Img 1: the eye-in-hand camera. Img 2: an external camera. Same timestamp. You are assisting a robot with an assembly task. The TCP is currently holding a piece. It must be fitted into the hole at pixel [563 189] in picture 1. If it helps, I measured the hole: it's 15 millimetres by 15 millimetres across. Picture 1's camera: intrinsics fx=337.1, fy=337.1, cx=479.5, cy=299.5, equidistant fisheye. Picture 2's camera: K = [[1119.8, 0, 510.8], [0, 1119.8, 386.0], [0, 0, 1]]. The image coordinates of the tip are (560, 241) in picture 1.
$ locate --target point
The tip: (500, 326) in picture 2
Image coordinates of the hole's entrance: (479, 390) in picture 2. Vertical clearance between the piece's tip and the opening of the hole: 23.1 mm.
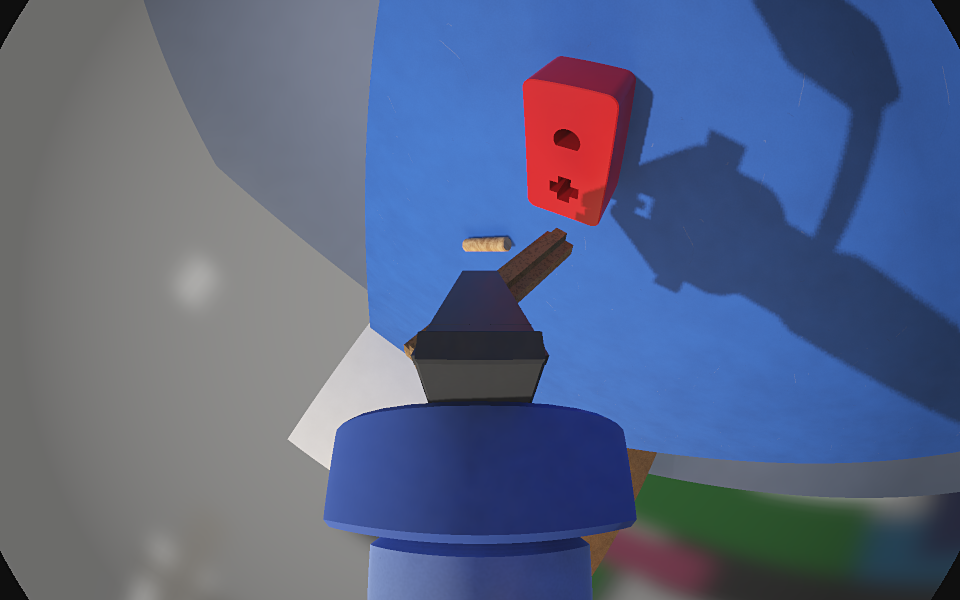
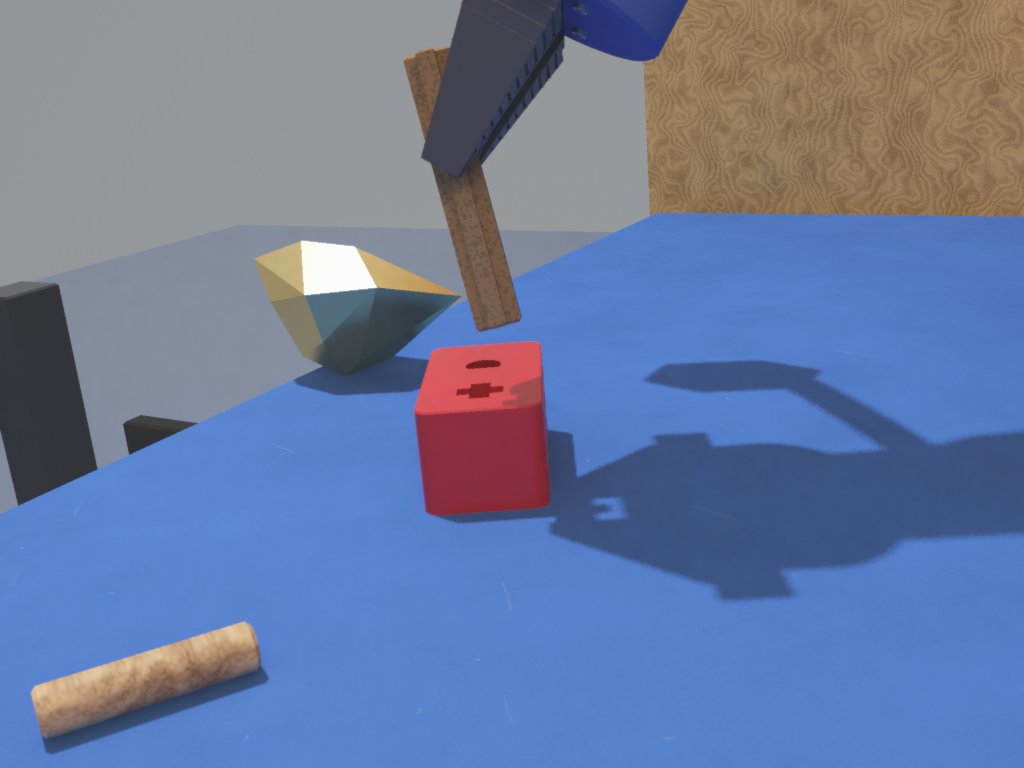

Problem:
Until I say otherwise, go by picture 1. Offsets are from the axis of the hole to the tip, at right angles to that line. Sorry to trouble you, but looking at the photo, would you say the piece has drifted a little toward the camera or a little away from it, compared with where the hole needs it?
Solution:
away

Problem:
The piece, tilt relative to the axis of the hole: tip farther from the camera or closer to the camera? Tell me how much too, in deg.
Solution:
farther, 8°

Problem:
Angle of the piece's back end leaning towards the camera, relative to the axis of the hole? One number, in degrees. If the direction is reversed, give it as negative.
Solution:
8

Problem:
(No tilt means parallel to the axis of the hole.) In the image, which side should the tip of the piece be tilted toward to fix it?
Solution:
Left

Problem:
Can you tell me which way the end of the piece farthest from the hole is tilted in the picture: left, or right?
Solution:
Left

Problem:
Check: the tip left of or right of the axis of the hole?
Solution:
right

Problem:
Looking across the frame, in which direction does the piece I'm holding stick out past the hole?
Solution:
To the right.

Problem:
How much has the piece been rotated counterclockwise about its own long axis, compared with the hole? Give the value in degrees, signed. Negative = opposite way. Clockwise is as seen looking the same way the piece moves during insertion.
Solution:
0
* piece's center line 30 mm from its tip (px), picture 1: (519, 275)
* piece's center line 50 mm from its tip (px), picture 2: (456, 165)
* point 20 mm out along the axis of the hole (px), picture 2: (474, 330)
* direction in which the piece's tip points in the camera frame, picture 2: [0.26, 0.96, 0.09]
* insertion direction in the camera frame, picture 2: [0.08, 0.95, 0.31]
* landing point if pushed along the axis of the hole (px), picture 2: (506, 398)
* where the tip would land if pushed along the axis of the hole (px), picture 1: (578, 209)

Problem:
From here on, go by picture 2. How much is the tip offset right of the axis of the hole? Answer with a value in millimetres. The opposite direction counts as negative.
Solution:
8.0

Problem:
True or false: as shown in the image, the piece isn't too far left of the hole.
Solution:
True
